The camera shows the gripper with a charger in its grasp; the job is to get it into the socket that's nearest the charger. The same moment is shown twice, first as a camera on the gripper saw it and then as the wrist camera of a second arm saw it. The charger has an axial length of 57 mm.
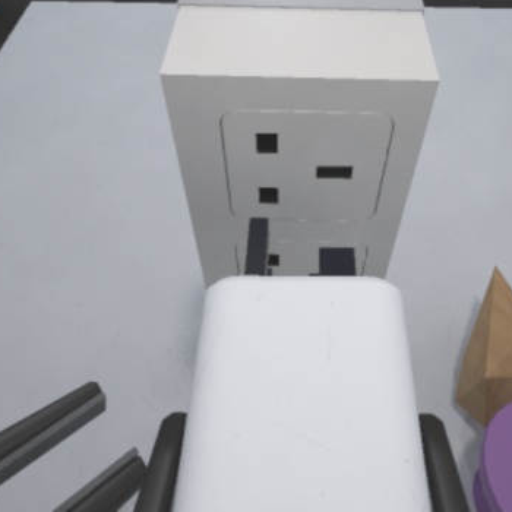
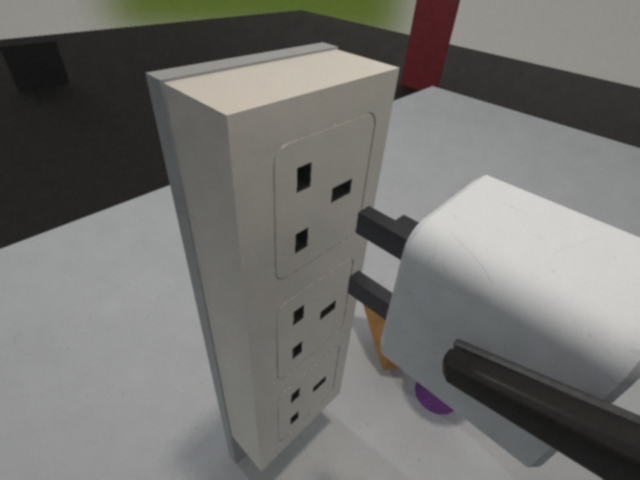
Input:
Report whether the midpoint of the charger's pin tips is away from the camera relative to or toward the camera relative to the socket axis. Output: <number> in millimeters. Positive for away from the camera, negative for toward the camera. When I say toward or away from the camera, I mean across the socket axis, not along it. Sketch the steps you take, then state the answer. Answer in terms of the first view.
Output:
The first view: tip at (303, 250), socket at (305, 171)
The second view: tip at (377, 236), socket at (325, 199)
Let g be the gap along the axis, d the offset away from the first view's camera, and s the offset to the right in the first view
s ≈ -0.2 mm
In the first view it looks 17.6 mm out along the axis: 0.81 g + 0.59 d = 17.6
In the second view it looks 1.6 mm across the axis (down is positive): 0.74 d - 0.67 s = 1.6
Solving: g = 20.3 mm, d = 2.0 mm
So: 2.0
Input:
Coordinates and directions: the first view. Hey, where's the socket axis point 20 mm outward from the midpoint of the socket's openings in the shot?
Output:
(304, 243)
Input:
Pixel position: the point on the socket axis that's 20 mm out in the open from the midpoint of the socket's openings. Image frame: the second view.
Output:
(378, 229)
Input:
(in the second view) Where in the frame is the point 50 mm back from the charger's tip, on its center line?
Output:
(566, 347)
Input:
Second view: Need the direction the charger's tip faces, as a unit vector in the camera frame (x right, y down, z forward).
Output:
[-0.72, -0.47, 0.51]
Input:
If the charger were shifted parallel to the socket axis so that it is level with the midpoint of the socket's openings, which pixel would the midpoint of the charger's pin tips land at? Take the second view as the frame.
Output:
(324, 204)
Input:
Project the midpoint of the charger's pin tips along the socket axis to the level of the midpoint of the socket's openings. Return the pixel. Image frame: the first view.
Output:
(304, 176)
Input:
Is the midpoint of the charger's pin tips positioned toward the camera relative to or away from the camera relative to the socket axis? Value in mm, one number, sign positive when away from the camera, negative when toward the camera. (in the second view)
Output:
1.2
